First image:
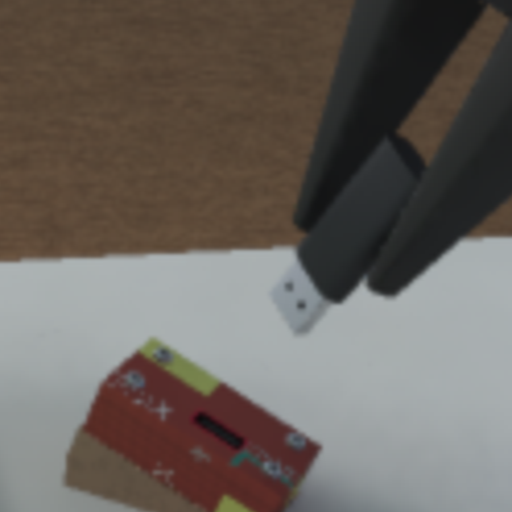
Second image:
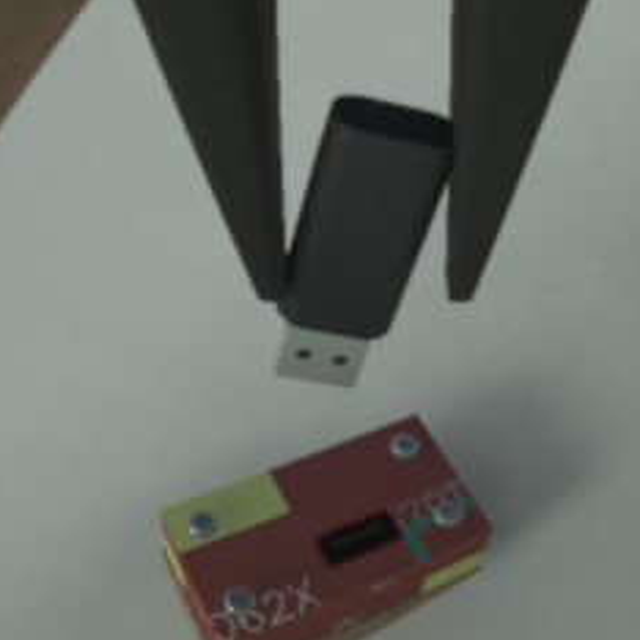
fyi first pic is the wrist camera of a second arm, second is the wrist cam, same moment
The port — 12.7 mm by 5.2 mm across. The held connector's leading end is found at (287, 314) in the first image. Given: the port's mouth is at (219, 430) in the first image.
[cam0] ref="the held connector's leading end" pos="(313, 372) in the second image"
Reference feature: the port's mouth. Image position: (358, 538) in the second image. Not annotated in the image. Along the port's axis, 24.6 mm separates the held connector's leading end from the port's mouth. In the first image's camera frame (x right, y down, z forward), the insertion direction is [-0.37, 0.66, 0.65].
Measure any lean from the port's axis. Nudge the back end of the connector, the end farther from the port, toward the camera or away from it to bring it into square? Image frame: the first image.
Away from it
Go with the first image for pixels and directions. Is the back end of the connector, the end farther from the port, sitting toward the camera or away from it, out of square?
Toward the camera
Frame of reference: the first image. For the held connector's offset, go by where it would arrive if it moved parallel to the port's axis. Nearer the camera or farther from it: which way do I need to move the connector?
Nearer the camera.
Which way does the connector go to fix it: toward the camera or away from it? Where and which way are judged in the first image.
Toward the camera, 16.5 mm.
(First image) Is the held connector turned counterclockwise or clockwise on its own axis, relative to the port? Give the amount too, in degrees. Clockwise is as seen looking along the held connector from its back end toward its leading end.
clockwise, 28.3°
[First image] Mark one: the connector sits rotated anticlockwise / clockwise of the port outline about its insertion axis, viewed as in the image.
clockwise
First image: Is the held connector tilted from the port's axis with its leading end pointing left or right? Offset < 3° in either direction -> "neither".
left
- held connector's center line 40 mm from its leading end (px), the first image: (399, 179)
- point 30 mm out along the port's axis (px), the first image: (273, 324)
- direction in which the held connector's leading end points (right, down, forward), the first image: [-0.53, 0.54, 0.65]
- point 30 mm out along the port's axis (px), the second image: (376, 435)
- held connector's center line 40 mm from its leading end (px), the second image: (386, 152)
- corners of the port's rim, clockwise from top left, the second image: (315, 539), (386, 510), (401, 536), (330, 566)
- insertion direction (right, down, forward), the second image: [-0.10, 0.71, 0.69]
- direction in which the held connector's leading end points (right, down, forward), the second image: [-0.27, 0.75, 0.60]
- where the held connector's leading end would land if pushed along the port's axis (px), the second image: (307, 460)
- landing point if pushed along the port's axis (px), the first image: (244, 398)
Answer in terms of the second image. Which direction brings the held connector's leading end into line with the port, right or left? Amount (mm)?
right, 9.7 mm
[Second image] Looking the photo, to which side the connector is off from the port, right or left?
Left
